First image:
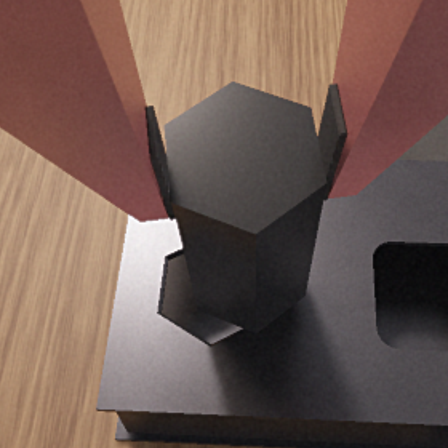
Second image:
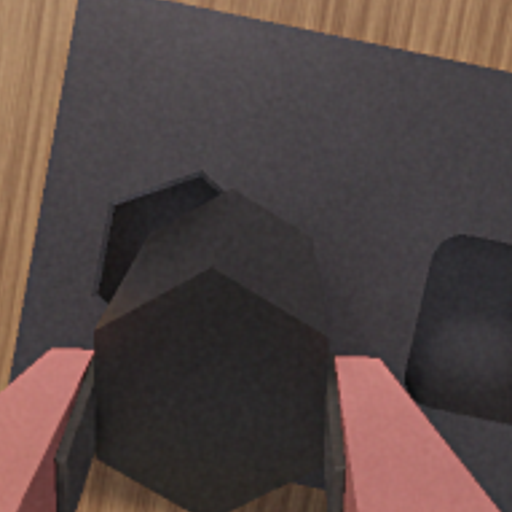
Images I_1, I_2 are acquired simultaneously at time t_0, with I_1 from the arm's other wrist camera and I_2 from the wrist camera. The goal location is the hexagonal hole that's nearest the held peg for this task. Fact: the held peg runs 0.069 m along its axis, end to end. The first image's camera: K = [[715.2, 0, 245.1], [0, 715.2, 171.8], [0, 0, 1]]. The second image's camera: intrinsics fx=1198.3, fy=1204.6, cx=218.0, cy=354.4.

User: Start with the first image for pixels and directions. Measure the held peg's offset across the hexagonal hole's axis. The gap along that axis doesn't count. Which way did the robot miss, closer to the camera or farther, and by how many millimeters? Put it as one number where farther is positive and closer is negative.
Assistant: -1.5 mm
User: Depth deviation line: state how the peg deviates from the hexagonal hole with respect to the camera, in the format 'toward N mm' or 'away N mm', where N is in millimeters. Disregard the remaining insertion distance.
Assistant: toward 1.5 mm
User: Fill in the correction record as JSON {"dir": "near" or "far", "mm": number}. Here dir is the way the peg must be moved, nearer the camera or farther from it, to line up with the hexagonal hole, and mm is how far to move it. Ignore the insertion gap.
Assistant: {"dir": "far", "mm": 1.5}
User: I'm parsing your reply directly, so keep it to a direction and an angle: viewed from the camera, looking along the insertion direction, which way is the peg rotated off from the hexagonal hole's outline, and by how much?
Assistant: counterclockwise 10°
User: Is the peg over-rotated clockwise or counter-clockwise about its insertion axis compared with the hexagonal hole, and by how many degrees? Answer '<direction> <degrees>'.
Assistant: counter-clockwise 10
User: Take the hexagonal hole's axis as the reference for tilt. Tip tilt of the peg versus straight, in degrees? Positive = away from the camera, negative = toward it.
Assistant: +7°
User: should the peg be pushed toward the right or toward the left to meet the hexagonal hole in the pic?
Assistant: toward the left
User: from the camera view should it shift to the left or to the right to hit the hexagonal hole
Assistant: to the left
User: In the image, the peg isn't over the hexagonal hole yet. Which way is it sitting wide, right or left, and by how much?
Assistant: Right, 9.5 mm
